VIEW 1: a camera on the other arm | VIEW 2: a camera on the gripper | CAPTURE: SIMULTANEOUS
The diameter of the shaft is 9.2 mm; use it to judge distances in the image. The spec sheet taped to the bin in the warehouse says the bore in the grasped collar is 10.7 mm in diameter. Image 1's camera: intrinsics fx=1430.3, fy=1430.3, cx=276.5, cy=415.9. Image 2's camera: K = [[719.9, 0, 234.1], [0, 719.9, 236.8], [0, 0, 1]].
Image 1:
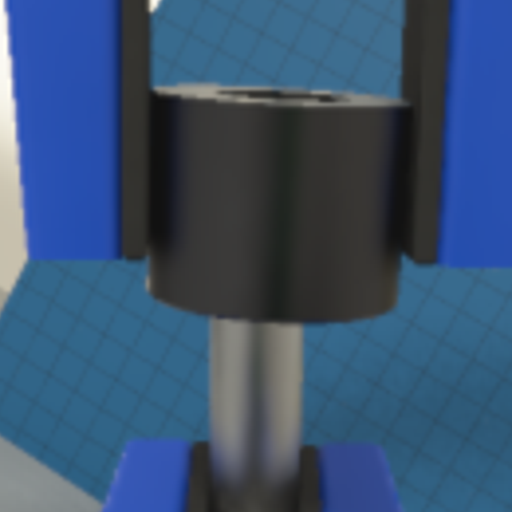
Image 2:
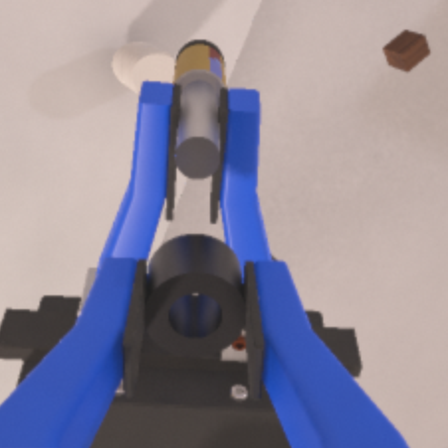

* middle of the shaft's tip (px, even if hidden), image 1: (259, 262)
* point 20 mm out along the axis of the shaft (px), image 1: (263, 54)
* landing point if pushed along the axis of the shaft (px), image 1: (272, 305)
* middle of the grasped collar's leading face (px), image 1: (272, 297)
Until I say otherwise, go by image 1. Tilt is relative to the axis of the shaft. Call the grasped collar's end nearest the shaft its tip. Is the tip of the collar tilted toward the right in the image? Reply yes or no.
no
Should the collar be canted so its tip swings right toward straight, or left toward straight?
Right
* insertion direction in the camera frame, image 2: [-0.04, -0.44, 0.90]
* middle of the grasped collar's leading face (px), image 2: (194, 274)
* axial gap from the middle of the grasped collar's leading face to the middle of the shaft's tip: 0.7 mm
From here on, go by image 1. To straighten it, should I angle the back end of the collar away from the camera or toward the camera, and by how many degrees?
Away from the camera, 2 degrees
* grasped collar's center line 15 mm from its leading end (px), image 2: (195, 313)
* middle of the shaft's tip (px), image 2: (197, 158)
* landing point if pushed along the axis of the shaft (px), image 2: (194, 272)
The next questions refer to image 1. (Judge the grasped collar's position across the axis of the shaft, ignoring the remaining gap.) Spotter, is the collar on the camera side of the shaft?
Yes
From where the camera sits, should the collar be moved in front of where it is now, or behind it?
behind
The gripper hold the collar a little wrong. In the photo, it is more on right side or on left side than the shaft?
Right side
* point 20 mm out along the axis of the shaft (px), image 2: (196, 196)
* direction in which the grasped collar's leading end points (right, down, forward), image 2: [-0.06, -0.48, 0.88]
